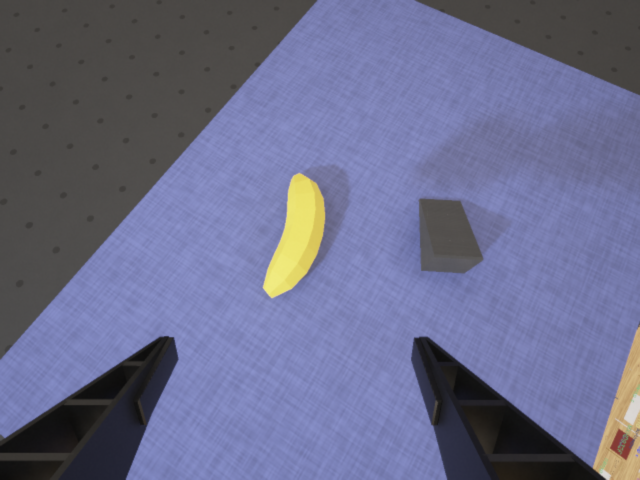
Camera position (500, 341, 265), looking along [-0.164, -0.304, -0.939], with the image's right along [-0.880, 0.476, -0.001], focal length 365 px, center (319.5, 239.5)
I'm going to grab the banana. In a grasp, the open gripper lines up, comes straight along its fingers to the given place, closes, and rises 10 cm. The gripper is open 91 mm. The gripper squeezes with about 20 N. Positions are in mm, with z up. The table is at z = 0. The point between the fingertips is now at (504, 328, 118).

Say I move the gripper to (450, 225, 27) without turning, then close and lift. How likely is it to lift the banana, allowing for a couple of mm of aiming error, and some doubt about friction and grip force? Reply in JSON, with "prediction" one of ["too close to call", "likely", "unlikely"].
{"prediction": "too close to call"}

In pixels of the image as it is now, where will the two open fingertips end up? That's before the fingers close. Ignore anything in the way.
(241, 191) and (366, 191)
